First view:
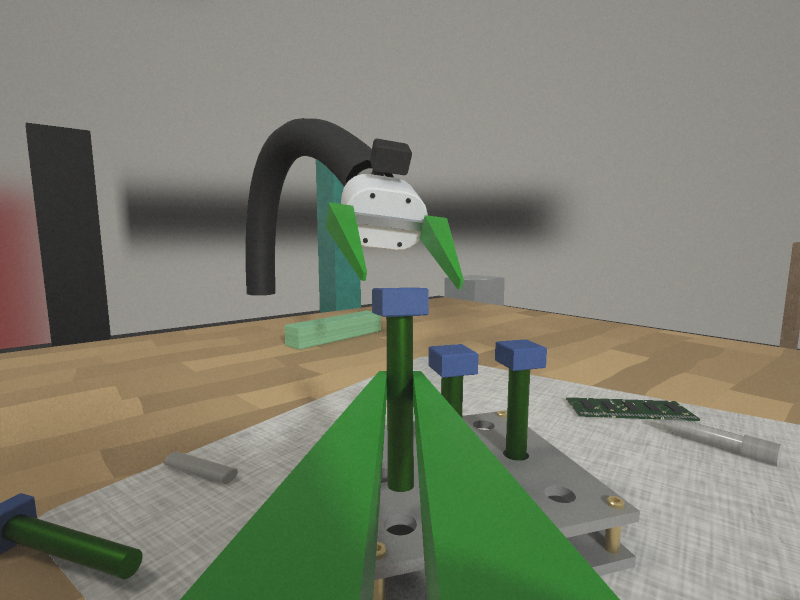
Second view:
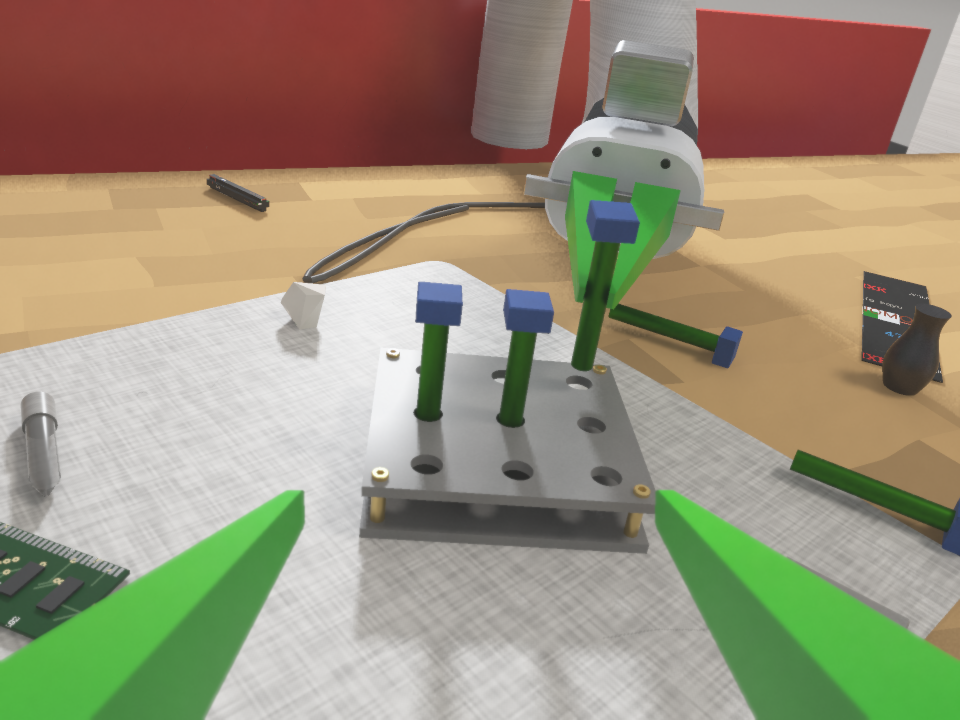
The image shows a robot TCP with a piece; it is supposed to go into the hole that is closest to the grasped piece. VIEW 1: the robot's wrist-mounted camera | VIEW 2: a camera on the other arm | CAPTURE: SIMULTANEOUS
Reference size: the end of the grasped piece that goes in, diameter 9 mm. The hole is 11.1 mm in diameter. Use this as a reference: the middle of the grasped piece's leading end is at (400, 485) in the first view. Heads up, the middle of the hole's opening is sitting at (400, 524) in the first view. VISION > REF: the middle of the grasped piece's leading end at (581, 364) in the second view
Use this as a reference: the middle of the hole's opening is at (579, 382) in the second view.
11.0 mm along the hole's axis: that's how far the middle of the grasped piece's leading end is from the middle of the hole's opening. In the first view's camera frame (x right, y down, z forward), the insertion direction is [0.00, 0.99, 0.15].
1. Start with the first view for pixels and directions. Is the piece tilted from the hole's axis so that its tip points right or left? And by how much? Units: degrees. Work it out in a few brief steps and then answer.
Tip at (400, 485)
50 mm back along its center line: (399, 340)
If it were straight, that would be at (400, 343)
The difference has a component of 1.2 px left
At about 3.02 px/mm, that's 1.2 / 3.02 = 0.4 mm
Its upper end leans asin(0.4 / 50) = 0° that way
=> 0°

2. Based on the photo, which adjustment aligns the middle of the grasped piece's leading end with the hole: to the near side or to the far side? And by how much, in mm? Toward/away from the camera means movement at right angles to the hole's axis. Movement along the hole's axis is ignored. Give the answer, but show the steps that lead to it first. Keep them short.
The first view: tip at (400, 485), hole at (400, 524)
The second view: tip at (581, 364), hole at (579, 382)
Let g be the gap along the axis, d the offset away from the first view's camera, and s the offset to the right in the first view
s ≈ 0.2 mm
In the first view it looks 11.6 mm out along the axis: 0.81 g + 0.58 d = 11.6
In the second view it looks 7.2 mm out along the axis: 0.87 g - 0.5 d + 0.01 s = 7.2
Solving: g = 11.0 mm, d = 4.7 mm
=> Near side, 4.7 mm

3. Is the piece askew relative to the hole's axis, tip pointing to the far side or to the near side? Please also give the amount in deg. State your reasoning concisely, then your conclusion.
If it were straight, the piece would be seen about 58° from end-on
It's seen about 65° from end-on
Its upper end leans 65 - 58 = 7° to the far side, so its tip points to the near side
=> Near side, 7°
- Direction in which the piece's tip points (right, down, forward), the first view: [0.01, 1.00, 0.04]
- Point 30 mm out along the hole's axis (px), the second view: (592, 317)
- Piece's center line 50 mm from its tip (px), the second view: (605, 254)
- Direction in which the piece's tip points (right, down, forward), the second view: [-0.10, 0.81, 0.58]
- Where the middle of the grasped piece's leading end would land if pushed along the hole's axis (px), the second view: (577, 387)
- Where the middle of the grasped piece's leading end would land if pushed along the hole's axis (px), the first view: (400, 515)
